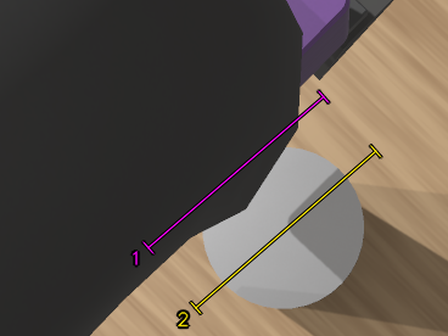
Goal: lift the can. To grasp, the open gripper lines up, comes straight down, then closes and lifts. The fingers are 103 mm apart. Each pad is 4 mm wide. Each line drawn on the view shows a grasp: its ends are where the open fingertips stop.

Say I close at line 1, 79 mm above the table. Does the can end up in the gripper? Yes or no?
No
